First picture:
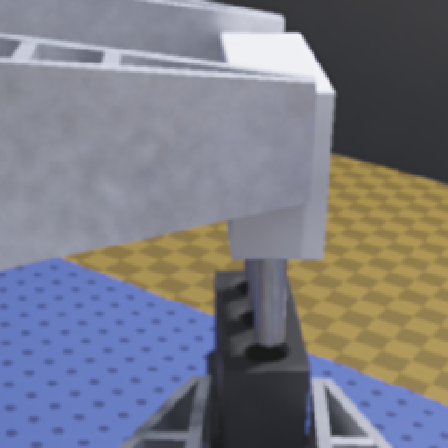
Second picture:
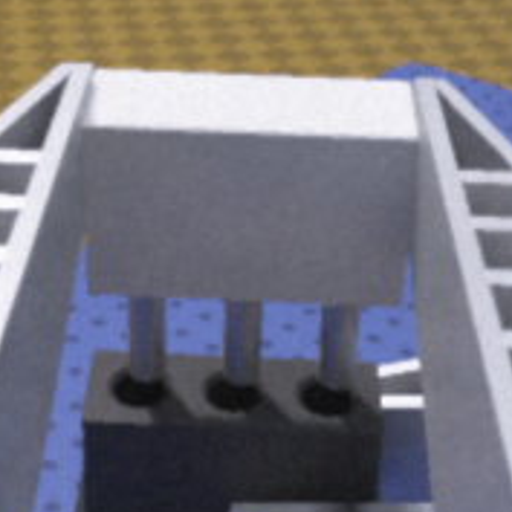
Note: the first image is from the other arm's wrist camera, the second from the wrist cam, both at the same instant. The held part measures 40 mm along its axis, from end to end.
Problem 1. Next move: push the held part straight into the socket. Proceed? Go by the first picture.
Yes. It's lined up and straight, so slide it straight in.
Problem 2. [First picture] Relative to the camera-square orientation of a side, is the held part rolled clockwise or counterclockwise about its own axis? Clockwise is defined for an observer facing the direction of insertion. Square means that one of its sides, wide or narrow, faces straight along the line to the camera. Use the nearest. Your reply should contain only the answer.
counterclockwise
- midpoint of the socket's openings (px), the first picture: [258, 315]
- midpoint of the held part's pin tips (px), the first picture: [262, 304]
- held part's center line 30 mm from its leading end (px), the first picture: [268, 125]
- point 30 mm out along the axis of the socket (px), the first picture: [263, 140]
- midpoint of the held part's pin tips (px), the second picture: [241, 373]
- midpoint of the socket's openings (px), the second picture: [233, 390]
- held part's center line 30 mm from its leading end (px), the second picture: [248, 173]
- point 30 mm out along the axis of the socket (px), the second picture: [241, 193]
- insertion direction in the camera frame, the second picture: [-0.03, 0.86, 0.51]
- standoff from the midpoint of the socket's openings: 2 mm
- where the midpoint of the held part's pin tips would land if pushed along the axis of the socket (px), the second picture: [240, 387]
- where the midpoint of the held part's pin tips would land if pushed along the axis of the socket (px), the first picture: [262, 317]
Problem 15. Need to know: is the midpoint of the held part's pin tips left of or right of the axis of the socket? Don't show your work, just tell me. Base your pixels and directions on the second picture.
right
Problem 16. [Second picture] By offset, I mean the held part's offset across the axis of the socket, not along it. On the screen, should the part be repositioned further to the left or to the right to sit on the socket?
It should be repositioned further to the left.
